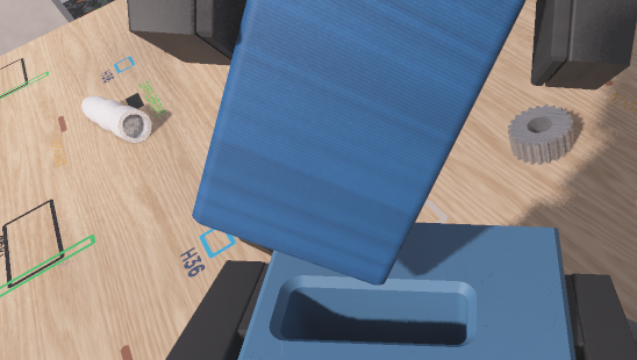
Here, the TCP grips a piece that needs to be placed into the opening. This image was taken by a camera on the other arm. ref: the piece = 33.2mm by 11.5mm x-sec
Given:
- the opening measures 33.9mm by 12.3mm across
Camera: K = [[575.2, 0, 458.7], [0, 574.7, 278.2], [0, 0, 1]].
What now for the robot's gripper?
Tilt the piece's tail end 27° to the left and 7° toward the viewer, pivoting on its leading end. Move the piece 11.6 mm to the right and 9.3 mm toward the viewer. Then guide it straight in.
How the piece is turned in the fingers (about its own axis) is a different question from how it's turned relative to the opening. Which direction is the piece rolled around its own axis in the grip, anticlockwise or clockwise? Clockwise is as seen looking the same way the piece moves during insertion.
anticlockwise
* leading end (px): [296, 241]
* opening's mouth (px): [376, 309]
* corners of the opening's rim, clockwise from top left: [290, 281], [468, 287], [467, 340], [275, 333]
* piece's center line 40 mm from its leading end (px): [380, 19]
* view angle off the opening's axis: 39°
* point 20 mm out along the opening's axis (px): [366, 231]
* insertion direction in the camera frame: [-0.03, 0.66, 0.75]
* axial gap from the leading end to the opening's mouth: 11.4 mm
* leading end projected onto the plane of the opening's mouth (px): [307, 284]
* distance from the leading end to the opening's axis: 14.8 mm
